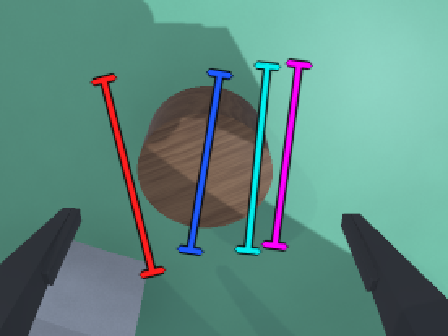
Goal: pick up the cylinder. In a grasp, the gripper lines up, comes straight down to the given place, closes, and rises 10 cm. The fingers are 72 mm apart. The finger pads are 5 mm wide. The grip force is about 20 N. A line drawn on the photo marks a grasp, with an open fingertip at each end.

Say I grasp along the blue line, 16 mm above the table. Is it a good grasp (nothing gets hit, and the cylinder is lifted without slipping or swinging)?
Yes
